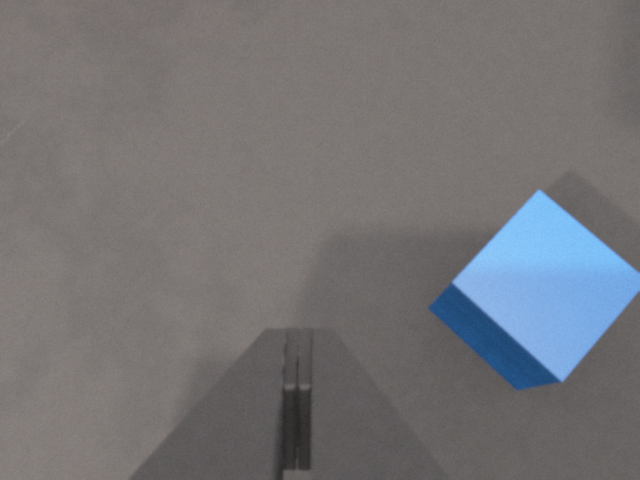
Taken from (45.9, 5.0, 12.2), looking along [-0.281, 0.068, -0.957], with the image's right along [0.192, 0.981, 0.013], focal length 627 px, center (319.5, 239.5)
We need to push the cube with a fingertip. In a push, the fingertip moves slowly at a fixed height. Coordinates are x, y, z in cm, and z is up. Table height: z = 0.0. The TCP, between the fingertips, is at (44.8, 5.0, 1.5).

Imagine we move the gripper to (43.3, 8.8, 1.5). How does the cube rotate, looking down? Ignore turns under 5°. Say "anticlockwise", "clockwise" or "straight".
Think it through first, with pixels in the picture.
The push goes from (299, 365) to (489, 240).
In the picture, it goes mostly right.
The center of mass is at (527, 295). Projected to the push's height, it's at (533, 291).
The push's line passes above the center of mass.
Pushing right, above the center of mass, turns it clockwise.
Answer: clockwise

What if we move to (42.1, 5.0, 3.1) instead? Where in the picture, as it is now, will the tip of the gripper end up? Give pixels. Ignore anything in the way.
(266, 185)
